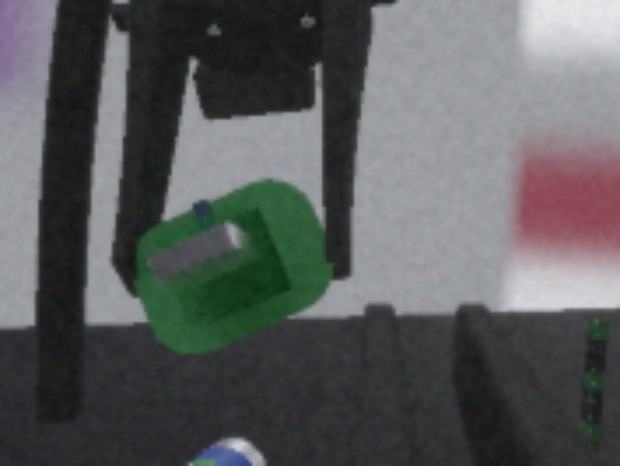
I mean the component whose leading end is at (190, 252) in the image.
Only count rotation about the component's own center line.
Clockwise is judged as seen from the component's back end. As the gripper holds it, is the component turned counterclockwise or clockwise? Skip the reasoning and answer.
clockwise

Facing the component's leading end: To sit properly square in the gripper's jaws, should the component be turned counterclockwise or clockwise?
clockwise

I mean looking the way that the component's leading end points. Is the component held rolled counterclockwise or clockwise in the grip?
clockwise

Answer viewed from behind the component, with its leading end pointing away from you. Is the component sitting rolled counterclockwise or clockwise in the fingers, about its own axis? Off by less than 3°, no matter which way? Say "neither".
clockwise
